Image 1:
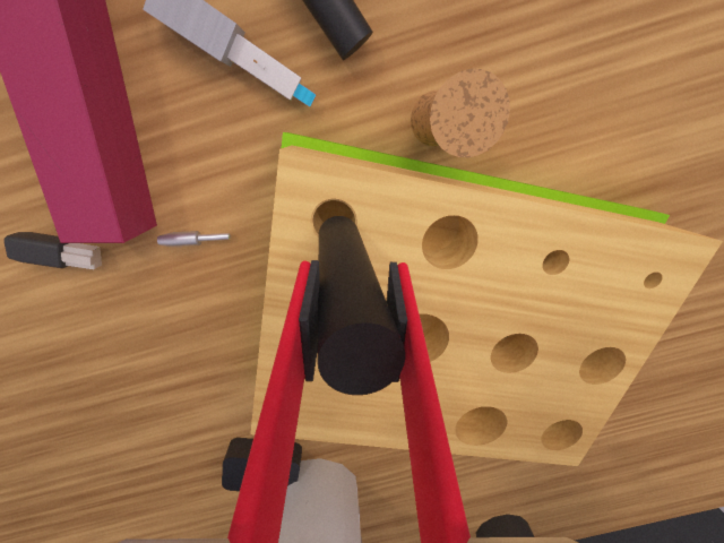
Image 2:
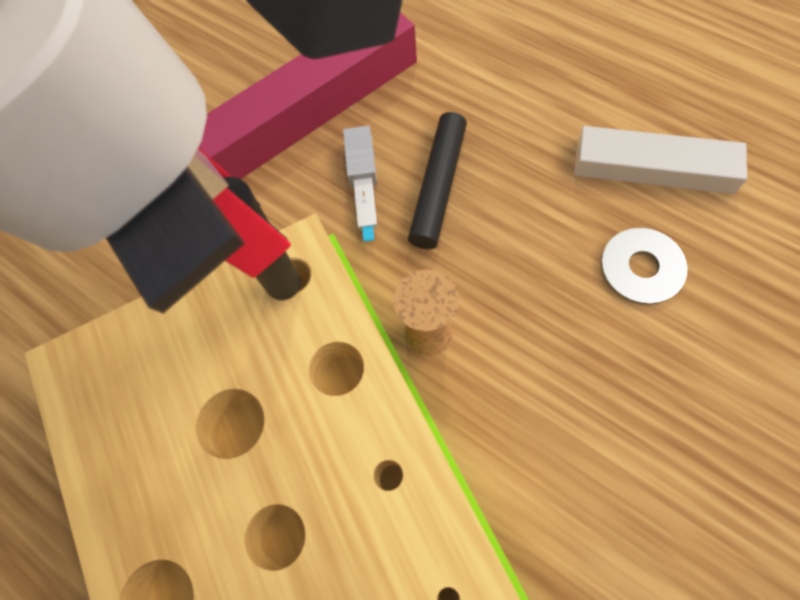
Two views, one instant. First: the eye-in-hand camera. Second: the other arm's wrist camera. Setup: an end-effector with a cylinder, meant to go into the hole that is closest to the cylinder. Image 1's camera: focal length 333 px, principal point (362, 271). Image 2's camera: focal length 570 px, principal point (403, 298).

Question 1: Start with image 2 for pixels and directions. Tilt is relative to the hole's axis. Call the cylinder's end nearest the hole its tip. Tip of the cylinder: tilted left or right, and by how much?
Left by 2.2°
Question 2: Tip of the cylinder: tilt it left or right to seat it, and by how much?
Right by 2.2°
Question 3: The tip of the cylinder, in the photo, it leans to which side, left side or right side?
left
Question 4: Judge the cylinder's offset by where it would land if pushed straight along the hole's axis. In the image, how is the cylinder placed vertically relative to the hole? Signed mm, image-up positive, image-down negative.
-5 mm
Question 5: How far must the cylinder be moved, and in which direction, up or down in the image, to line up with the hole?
5 mm up
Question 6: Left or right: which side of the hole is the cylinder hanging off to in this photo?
left
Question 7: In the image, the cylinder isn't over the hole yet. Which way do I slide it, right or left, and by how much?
Right, 3 mm
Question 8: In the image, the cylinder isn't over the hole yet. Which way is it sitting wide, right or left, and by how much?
Left, 3 mm
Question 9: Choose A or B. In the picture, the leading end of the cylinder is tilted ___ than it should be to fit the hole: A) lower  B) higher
B
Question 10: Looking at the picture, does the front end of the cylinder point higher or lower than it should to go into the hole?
higher
